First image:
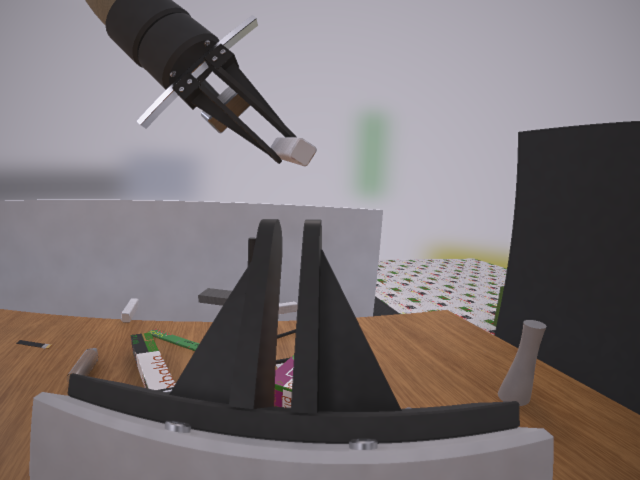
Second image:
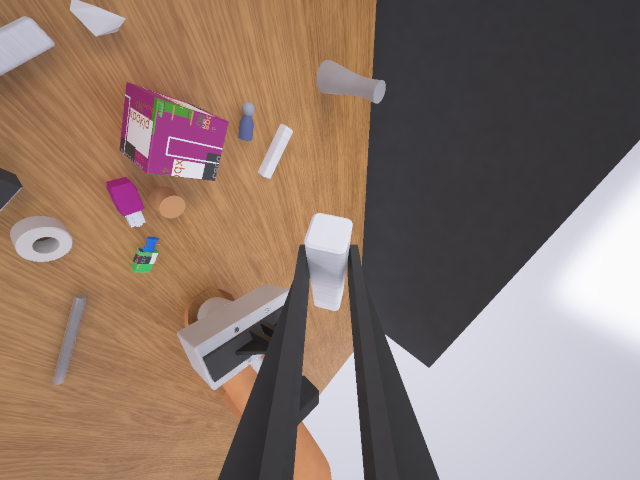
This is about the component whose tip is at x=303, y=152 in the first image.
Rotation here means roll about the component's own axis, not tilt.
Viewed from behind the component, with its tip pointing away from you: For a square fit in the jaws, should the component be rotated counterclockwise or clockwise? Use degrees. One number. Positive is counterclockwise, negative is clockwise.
14
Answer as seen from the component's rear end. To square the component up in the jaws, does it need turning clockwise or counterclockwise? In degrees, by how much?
14° counterclockwise
